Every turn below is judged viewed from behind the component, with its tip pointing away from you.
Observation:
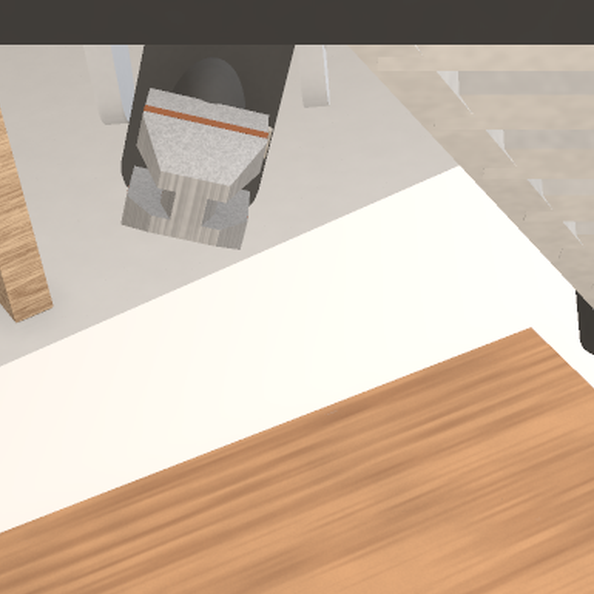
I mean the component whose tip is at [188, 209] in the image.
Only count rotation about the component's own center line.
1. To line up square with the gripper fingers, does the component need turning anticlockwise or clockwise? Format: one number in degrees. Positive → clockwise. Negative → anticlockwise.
20
